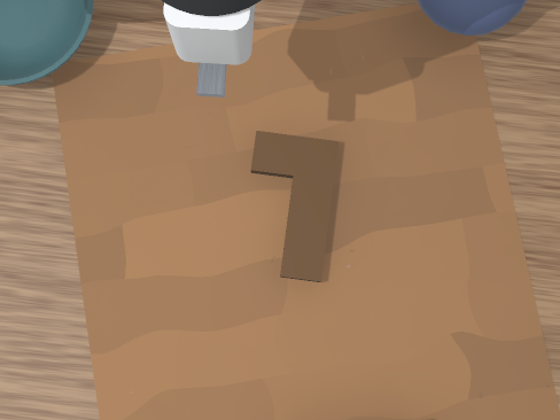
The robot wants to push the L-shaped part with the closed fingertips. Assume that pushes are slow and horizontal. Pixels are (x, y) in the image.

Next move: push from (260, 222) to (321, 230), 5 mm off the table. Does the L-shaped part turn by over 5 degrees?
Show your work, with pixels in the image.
In the image, it goes mostly right.
The center of mass is at (301, 196).
The push's line passes below the center of mass.
Pushing right, below the center of mass, turns it counterclockwise.
Answer: Yes
